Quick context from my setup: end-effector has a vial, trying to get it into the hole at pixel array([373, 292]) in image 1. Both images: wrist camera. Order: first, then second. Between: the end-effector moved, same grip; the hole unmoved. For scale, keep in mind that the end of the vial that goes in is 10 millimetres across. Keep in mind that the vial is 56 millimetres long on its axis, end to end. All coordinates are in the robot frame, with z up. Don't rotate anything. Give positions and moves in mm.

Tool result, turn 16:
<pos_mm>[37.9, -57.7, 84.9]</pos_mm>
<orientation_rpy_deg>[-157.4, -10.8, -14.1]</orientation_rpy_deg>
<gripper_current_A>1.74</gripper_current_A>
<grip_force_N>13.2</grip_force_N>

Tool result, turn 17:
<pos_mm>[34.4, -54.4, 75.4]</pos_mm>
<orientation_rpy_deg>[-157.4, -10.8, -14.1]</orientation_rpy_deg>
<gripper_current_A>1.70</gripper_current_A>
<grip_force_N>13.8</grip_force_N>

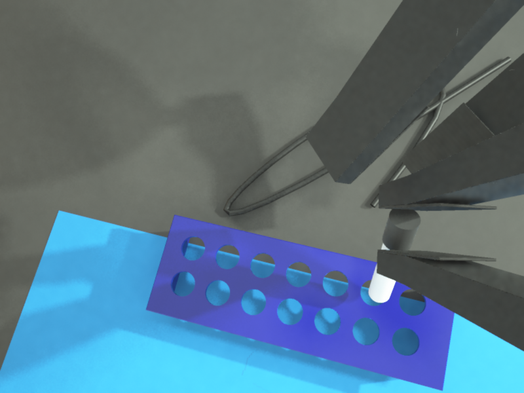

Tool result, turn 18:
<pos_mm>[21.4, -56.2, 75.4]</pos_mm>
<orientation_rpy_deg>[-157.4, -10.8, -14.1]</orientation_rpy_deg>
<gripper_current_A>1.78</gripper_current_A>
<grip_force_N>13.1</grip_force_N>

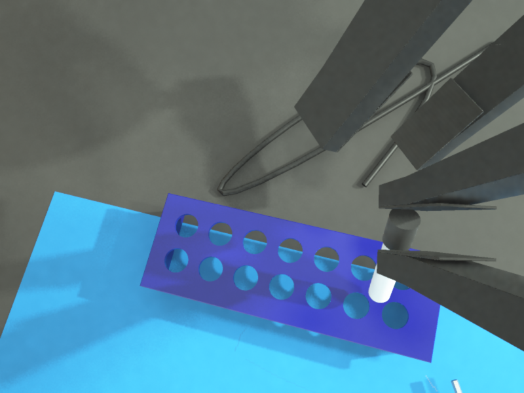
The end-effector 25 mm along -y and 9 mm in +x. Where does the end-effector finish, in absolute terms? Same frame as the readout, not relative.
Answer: [30.4, -81.2, 75.4]
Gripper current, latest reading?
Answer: 1.78 A
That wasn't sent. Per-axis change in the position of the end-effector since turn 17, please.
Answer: [-13.0, -1.8, 0.0]
